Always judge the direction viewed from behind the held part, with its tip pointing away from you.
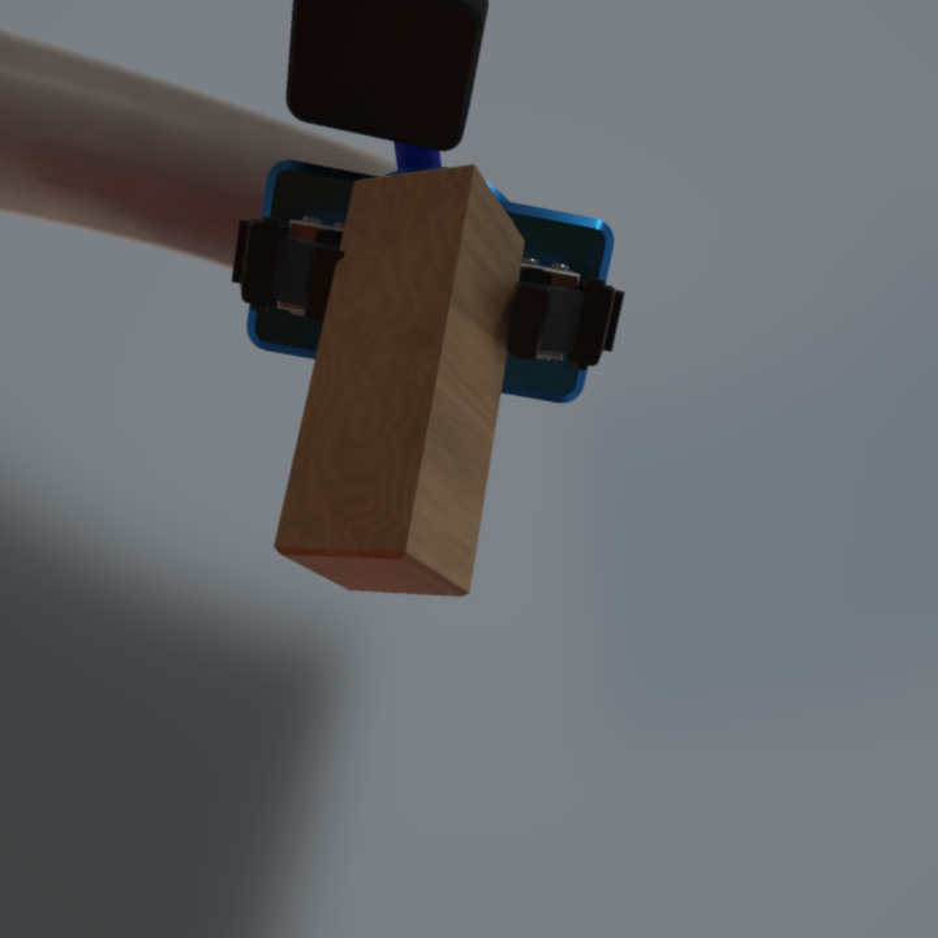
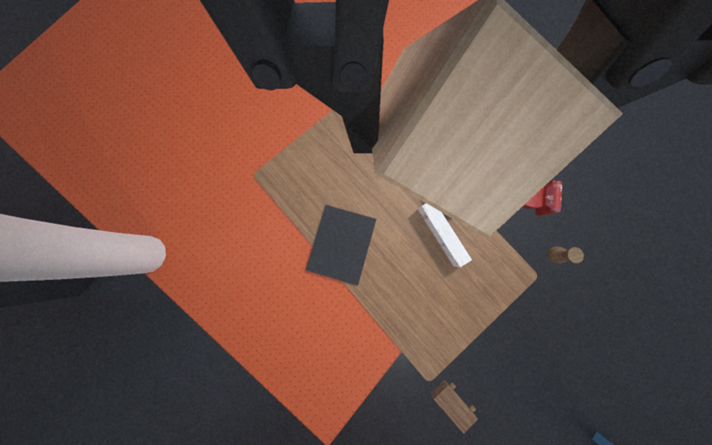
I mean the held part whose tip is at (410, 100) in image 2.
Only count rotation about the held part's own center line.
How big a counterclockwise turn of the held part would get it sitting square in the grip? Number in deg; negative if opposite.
31
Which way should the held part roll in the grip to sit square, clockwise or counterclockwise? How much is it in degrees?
31 degrees counterclockwise
